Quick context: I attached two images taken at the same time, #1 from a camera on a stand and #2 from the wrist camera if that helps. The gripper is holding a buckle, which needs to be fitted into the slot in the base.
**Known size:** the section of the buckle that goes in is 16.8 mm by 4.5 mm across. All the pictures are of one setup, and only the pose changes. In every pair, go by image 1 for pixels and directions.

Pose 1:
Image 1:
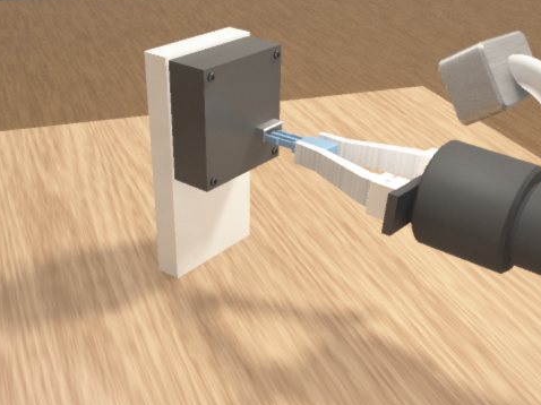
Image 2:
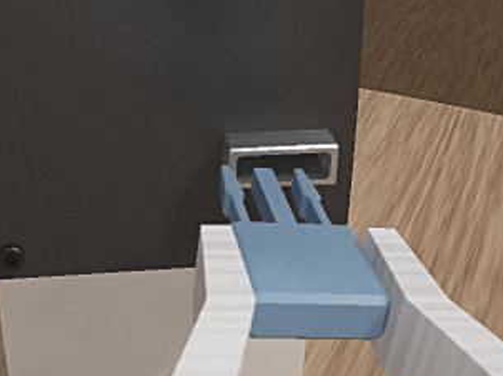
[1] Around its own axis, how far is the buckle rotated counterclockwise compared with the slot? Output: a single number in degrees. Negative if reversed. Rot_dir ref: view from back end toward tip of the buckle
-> -5
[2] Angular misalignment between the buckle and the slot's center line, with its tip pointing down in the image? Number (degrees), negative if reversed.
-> 1
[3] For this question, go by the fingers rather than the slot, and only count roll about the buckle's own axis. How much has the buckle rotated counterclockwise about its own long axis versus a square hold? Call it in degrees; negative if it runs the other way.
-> 0
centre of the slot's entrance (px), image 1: (273,131)

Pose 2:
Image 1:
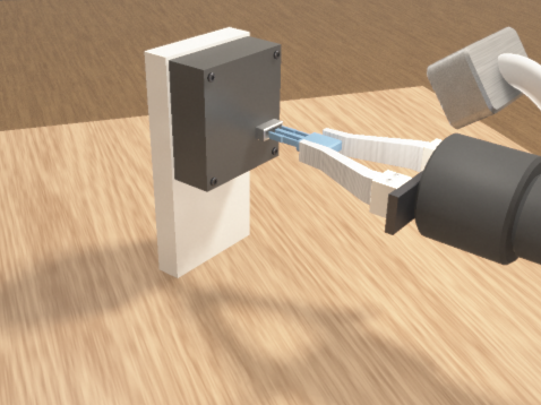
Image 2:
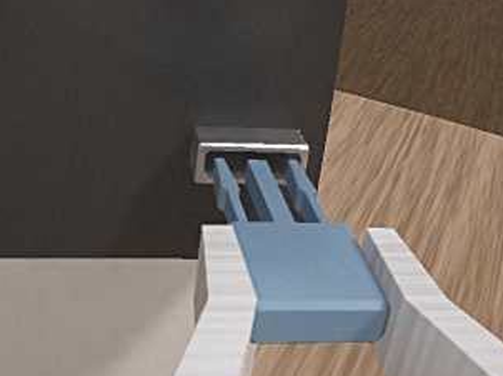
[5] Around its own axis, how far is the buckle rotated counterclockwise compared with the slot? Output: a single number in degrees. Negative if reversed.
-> 0
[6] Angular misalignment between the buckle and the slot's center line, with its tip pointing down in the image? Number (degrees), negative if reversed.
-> 0
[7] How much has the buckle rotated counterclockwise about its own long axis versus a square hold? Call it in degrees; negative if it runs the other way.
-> 0
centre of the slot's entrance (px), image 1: (273,131)

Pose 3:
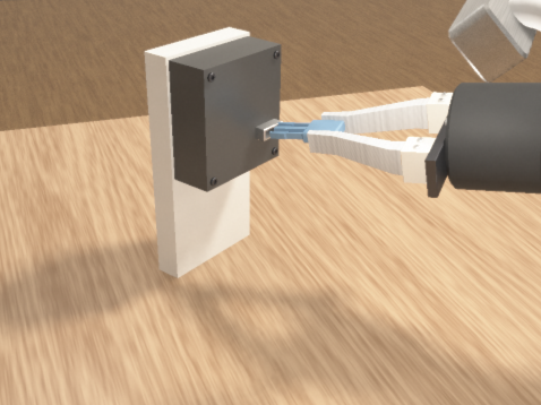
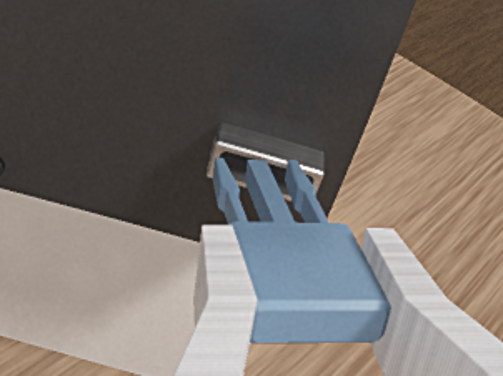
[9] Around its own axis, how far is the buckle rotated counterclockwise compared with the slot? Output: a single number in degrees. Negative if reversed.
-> 9
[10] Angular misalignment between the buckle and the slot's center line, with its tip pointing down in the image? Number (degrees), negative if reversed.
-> 14
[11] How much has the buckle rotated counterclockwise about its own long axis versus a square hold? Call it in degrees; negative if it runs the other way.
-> 0
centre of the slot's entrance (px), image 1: (273,131)

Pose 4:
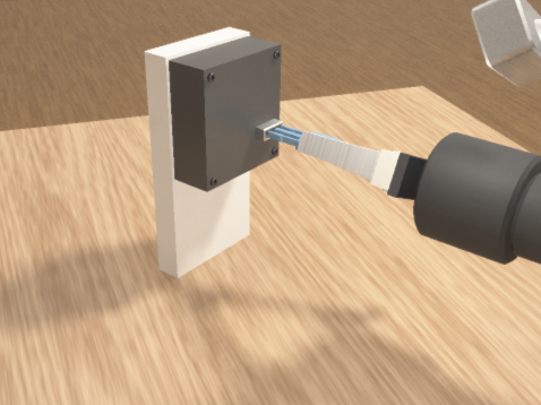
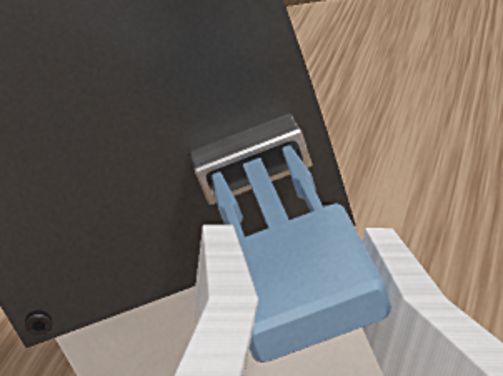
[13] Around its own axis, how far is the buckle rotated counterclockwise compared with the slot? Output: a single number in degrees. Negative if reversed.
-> 0
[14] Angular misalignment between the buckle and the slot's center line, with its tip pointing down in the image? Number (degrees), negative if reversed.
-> 0
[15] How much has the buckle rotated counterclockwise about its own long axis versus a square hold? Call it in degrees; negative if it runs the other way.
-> 25
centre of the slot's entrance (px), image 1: (273,131)
